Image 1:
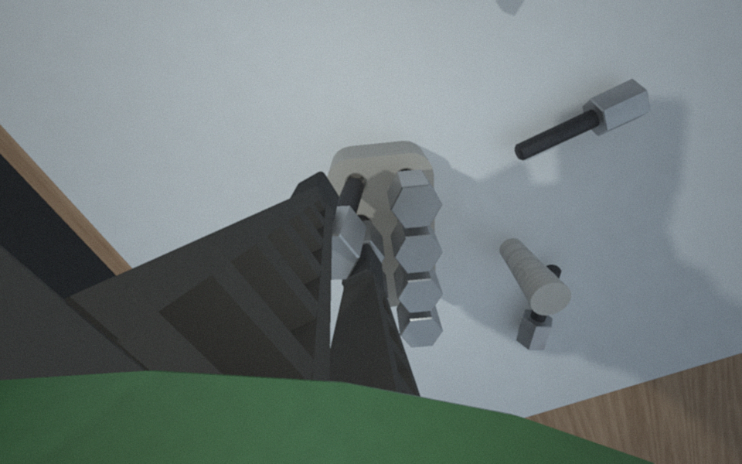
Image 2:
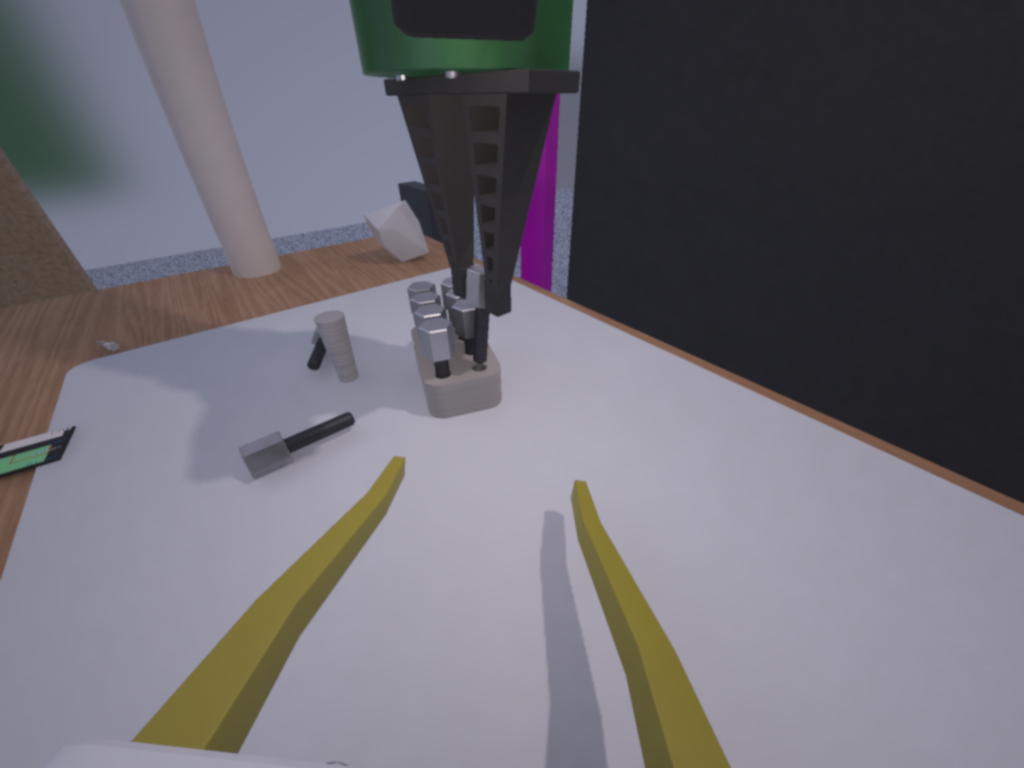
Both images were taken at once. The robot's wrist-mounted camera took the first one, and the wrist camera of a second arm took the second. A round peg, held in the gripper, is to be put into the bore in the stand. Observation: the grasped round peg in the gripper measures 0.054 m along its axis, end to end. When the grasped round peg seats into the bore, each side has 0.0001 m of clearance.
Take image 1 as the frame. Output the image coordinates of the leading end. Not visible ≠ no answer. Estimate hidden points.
(354, 185)
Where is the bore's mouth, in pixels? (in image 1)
(356, 183)
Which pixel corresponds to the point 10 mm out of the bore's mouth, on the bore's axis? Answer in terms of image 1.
(355, 191)
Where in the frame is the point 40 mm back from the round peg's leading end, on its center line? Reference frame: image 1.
(336, 234)
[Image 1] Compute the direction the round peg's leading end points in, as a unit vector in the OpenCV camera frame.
[0.10, -0.50, 0.86]
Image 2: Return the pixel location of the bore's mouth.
(479, 366)
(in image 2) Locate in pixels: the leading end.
(479, 361)
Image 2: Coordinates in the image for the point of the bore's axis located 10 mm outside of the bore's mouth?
(478, 352)
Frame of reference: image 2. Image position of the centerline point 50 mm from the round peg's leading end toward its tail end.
(484, 276)
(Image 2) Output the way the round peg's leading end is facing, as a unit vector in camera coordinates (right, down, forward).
[-0.09, 0.86, 0.51]
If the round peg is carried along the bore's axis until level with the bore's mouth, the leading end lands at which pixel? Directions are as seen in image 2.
(480, 367)
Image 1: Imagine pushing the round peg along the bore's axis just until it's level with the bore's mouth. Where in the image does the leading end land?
(354, 182)
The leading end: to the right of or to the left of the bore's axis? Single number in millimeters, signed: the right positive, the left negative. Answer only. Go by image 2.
0.6
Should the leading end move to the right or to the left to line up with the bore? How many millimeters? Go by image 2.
left, 0.6 mm
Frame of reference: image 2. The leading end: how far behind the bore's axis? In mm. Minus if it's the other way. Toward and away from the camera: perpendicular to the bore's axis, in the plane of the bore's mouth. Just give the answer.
-0.4
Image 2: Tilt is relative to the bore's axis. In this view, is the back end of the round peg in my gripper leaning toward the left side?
No
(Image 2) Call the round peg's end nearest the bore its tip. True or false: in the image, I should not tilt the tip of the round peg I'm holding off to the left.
True
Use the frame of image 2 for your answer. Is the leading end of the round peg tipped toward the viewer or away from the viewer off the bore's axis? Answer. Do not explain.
toward
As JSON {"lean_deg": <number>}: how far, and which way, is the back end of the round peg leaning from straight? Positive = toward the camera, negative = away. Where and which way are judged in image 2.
{"lean_deg": -5}
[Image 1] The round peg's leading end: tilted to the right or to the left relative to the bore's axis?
right
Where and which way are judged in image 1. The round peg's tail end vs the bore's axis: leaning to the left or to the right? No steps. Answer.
left
